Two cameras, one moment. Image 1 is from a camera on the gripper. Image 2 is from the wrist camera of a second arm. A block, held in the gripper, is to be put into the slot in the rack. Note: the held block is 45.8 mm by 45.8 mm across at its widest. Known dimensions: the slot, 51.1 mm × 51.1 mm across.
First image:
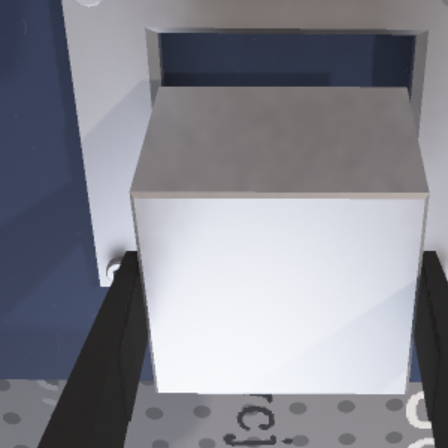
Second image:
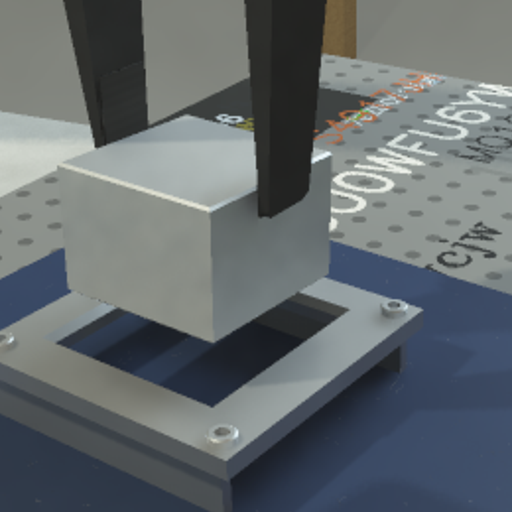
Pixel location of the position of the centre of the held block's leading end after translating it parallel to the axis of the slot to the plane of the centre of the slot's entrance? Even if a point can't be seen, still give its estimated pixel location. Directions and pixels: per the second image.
(203, 321)
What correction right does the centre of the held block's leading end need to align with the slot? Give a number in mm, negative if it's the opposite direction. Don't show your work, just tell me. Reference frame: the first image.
0.4
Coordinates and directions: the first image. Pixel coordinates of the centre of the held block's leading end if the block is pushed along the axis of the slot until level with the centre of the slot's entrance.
(284, 154)
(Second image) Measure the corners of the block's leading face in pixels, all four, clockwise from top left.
(72, 290), (190, 232), (325, 276), (213, 343)
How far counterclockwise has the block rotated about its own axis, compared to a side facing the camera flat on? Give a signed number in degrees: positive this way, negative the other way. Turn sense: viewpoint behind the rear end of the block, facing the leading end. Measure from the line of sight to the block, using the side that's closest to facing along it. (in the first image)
2
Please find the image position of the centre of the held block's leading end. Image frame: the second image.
(201, 283)
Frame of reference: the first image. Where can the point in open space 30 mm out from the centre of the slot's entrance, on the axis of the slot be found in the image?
(285, 238)
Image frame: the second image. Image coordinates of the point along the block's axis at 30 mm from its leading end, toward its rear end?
(197, 169)
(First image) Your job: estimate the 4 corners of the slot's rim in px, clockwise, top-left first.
(156, 36), (417, 39), (399, 245), (172, 244)
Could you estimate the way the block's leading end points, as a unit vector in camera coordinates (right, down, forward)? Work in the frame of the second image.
[-0.02, 0.88, 0.48]
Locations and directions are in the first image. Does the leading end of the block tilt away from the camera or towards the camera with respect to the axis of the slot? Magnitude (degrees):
towards, 3°
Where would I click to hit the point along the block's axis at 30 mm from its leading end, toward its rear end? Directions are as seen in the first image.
(280, 290)
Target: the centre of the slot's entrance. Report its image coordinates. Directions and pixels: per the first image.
(286, 149)
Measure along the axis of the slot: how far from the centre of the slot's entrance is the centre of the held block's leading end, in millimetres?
10.9 mm
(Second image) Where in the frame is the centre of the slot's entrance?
(198, 323)
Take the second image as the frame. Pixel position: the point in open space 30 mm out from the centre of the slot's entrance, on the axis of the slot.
(191, 214)
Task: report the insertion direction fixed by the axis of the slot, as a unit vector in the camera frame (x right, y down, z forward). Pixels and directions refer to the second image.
[0.01, 0.86, 0.50]
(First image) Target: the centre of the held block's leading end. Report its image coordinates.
(283, 183)
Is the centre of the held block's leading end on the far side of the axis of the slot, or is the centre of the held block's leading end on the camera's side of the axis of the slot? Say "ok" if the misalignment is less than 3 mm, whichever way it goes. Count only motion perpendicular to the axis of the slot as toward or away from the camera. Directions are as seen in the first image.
ok
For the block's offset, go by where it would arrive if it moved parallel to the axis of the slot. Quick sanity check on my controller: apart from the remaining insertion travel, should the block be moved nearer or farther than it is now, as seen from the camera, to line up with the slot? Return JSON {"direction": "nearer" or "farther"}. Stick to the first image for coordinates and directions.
{"direction": "nearer"}
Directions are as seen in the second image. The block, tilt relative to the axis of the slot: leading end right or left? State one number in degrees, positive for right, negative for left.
-2
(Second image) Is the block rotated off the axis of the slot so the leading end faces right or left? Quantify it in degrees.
left, 2°
